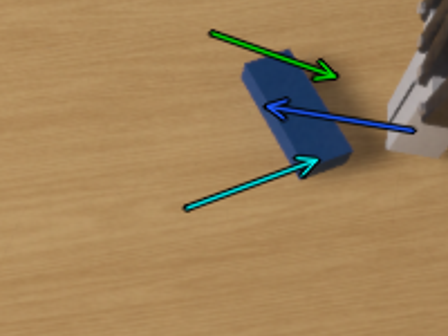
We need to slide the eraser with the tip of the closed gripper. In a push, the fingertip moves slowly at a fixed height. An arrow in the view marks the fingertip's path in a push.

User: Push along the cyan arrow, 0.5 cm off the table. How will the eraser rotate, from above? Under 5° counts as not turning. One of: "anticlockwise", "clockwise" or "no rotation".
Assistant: anticlockwise
